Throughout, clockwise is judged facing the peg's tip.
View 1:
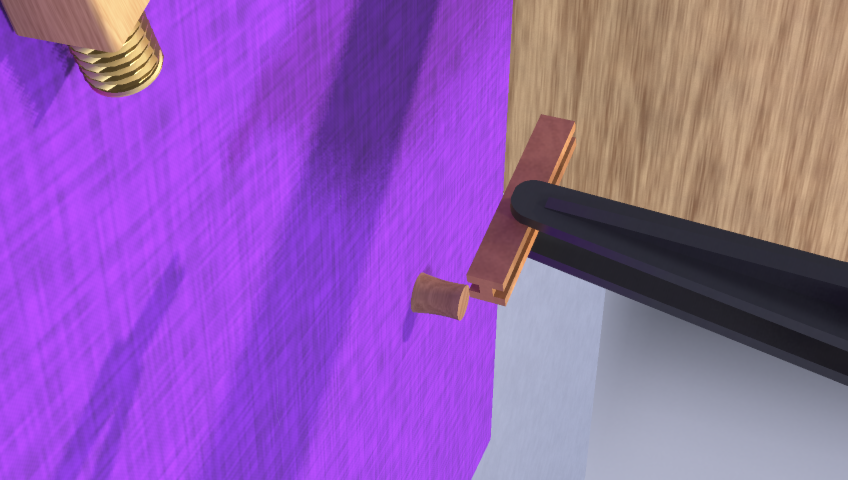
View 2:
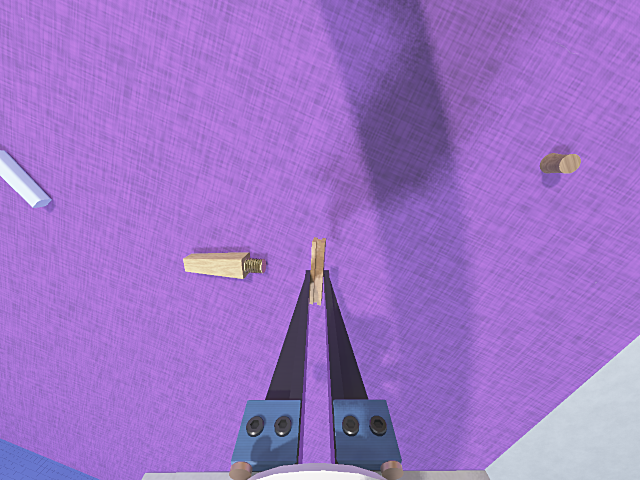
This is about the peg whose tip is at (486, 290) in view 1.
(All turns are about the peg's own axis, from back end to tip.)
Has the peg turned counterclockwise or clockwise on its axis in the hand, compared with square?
counterclockwise
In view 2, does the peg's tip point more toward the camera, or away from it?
away
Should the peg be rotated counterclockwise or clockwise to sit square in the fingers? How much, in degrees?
clockwise, 8°
